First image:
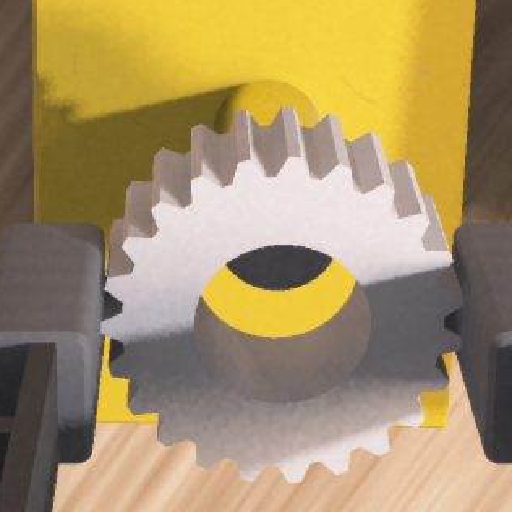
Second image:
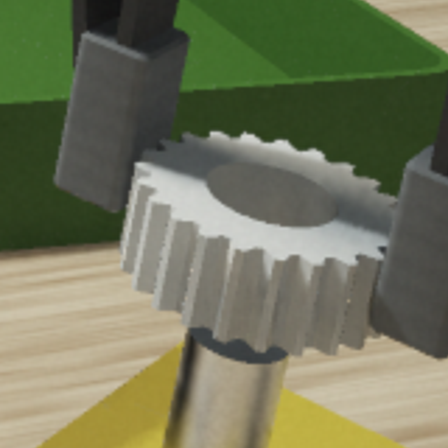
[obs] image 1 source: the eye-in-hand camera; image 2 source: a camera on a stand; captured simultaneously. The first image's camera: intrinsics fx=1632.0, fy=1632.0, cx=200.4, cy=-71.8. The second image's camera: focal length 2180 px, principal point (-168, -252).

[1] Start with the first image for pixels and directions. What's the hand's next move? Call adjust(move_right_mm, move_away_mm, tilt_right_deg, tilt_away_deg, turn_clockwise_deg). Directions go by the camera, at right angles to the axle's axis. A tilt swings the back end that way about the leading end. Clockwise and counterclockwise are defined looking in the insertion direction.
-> adjust(0.4, 0.8, 0, 0, 0)
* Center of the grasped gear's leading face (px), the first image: (276, 263)
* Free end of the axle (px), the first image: (278, 234)
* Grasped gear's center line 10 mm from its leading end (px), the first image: (282, 321)
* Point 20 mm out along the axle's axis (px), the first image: (289, 348)
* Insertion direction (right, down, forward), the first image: [0.00, -0.27, 0.96]
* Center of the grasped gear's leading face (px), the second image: (253, 281)
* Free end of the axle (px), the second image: (239, 335)
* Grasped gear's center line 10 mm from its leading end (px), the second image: (271, 198)
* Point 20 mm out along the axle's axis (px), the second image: (275, 171)
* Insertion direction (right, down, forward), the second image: [-0.14, 0.95, 0.27]
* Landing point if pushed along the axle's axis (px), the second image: (240, 339)
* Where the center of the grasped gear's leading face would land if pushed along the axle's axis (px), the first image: (272, 227)
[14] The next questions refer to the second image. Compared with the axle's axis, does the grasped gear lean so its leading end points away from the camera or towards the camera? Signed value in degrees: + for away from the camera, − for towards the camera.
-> 0
